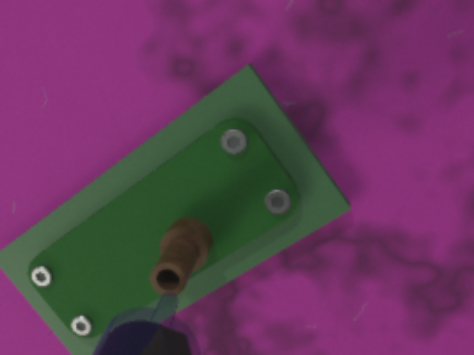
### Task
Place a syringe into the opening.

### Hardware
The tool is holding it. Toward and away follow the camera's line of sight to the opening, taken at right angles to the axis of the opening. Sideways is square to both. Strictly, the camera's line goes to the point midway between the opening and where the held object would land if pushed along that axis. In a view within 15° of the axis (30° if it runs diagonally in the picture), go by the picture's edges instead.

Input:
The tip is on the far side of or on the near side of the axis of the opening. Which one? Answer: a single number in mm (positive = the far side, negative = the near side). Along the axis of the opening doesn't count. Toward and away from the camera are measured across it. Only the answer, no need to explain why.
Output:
2.5
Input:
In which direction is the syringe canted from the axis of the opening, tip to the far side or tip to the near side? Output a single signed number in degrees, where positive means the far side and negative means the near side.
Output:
-3.7
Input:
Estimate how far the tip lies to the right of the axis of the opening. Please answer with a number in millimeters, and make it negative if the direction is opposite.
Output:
2.5
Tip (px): (169, 299)
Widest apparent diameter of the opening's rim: 24 px
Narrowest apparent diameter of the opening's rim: 21 px
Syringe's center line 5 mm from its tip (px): (165, 311)
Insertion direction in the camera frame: [0.25, -0.36, 0.90]
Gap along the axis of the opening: 3.4 mm
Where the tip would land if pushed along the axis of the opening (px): (173, 293)
